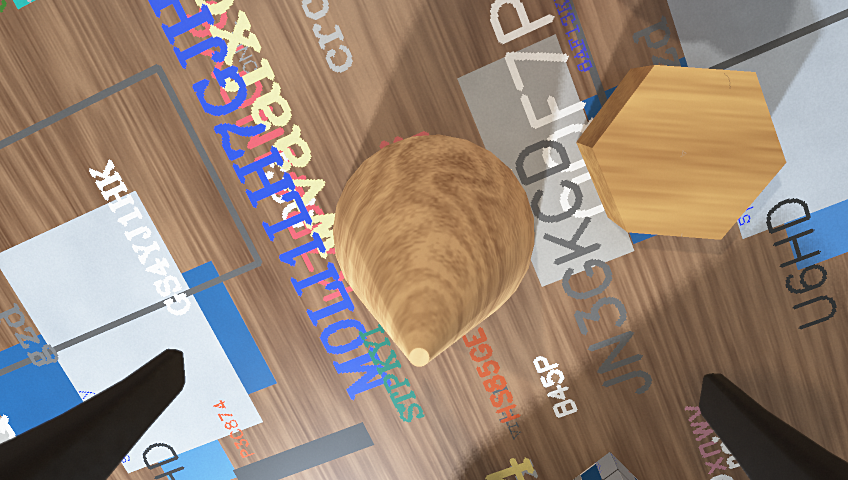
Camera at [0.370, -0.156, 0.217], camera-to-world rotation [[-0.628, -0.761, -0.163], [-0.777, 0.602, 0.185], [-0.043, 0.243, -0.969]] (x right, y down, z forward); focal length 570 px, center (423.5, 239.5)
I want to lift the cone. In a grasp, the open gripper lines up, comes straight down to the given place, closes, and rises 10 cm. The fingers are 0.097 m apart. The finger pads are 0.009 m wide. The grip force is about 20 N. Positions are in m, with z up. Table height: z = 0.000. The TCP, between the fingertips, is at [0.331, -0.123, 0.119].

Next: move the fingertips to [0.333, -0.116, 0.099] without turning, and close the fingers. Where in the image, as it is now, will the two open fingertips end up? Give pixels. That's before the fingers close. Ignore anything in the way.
[196, 336] and [629, 355]

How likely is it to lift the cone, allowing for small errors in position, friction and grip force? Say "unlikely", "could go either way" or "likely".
likely
